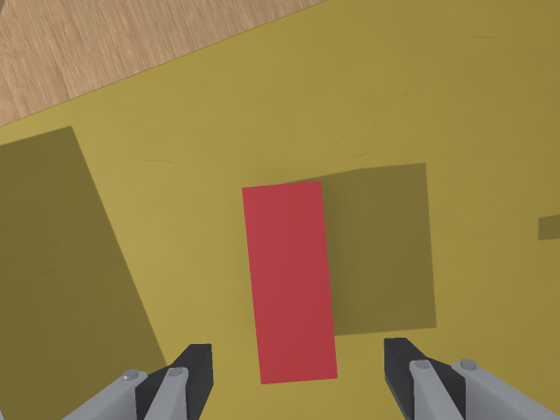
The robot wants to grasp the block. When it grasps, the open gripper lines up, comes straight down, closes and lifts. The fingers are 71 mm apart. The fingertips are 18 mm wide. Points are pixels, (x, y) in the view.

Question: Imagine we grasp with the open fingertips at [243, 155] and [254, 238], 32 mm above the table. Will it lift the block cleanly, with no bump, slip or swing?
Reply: No
